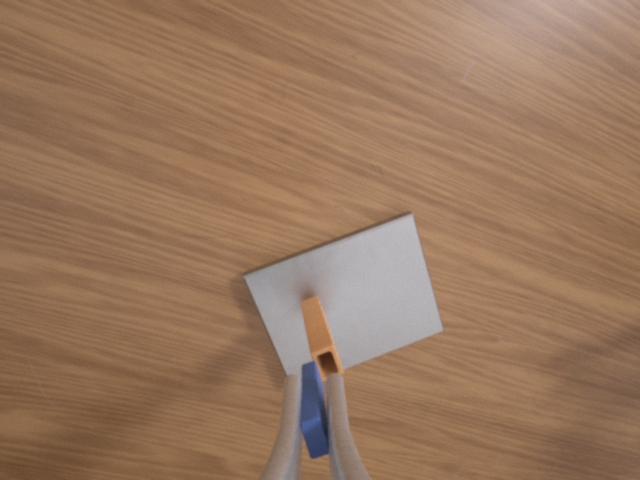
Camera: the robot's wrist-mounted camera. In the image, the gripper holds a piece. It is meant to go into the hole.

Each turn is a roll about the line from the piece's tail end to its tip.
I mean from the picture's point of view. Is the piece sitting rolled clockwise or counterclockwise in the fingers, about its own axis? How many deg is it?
Counterclockwise, 16°
